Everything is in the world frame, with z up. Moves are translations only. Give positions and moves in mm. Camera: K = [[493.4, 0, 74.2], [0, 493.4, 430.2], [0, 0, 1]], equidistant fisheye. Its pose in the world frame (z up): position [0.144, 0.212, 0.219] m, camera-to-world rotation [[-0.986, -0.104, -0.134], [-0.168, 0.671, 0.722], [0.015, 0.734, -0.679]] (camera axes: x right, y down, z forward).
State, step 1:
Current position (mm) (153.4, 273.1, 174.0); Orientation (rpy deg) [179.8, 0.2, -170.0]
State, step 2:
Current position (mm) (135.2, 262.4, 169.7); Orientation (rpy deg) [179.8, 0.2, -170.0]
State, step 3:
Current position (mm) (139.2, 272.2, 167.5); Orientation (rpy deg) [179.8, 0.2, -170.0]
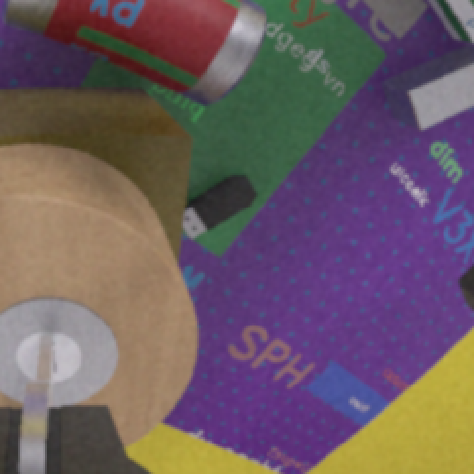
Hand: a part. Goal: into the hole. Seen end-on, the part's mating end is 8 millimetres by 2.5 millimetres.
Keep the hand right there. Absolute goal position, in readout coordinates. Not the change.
(139.2, 272.2, 167.5)
